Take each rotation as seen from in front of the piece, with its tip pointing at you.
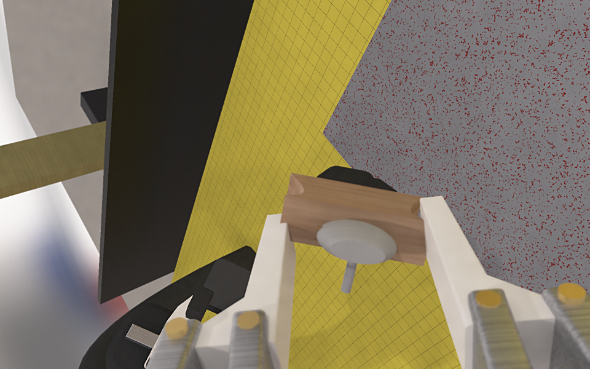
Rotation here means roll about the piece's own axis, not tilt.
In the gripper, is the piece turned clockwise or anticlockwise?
Anticlockwise
